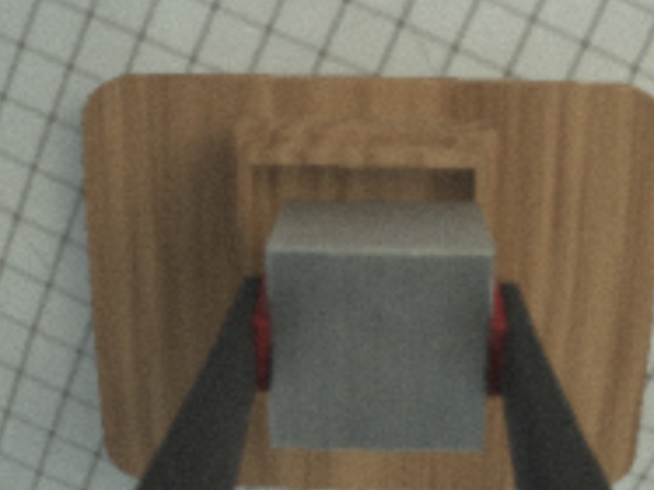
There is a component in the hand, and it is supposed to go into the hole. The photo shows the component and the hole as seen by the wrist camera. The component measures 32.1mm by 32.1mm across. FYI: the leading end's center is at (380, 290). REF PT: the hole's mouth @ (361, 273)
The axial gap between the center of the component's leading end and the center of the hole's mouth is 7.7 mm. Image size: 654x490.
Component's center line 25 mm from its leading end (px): (379, 348)
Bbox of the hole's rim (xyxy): [250, 163, 476, 375]
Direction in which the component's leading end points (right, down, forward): [0.01, -0.22, 0.98]
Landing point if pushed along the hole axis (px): (380, 275)
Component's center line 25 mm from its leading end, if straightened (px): (379, 348)
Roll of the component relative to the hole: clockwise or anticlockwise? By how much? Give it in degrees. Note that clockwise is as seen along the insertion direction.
0°
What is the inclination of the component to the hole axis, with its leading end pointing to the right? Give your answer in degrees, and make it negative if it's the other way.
0
